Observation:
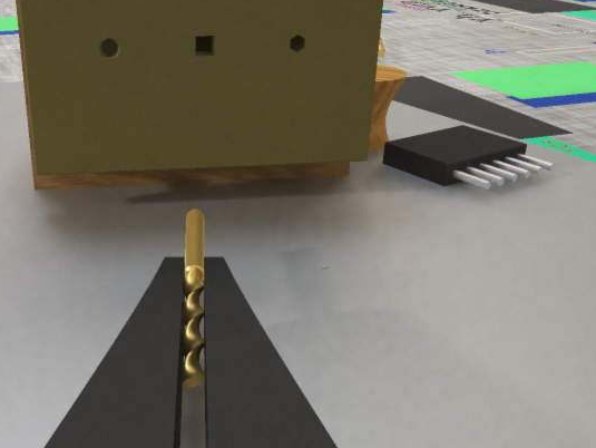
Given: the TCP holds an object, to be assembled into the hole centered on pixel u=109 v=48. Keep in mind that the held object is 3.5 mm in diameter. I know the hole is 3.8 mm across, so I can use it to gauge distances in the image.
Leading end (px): (195, 216)
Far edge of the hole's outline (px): (112, 57)
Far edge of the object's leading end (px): (197, 224)
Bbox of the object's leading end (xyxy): [186, 208, 204, 224]
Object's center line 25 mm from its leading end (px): (194, 272)
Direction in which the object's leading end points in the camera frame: [0.00, -0.46, 0.89]
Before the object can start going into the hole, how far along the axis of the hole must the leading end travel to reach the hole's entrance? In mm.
Unclear when looking along the axis: about 21 to 40 mm. A side view would help.
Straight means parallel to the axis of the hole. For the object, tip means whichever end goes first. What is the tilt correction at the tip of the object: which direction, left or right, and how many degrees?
Left, 7°
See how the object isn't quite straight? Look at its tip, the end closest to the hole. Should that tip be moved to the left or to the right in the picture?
Left
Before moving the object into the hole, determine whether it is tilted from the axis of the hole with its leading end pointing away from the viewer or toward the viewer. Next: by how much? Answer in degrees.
Away, 2 deg
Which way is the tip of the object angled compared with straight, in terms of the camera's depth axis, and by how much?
Away from the camera, 2°
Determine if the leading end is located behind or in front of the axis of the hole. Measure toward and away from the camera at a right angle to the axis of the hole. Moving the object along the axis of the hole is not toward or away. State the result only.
Behind
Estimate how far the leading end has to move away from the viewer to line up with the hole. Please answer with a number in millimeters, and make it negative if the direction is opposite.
-29.6
